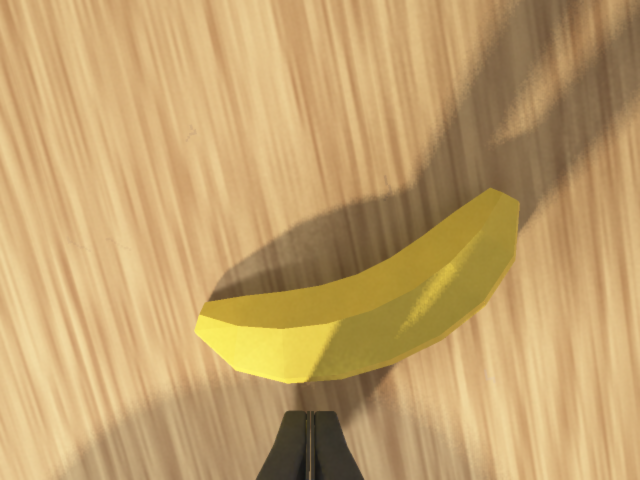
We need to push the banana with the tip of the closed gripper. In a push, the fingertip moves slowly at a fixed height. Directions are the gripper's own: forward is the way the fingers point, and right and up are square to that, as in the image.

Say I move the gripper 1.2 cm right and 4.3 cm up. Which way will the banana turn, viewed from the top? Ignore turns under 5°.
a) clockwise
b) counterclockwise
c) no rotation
a

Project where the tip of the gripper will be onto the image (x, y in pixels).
(356, 292)

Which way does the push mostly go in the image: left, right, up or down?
up

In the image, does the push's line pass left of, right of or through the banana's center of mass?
Left of it
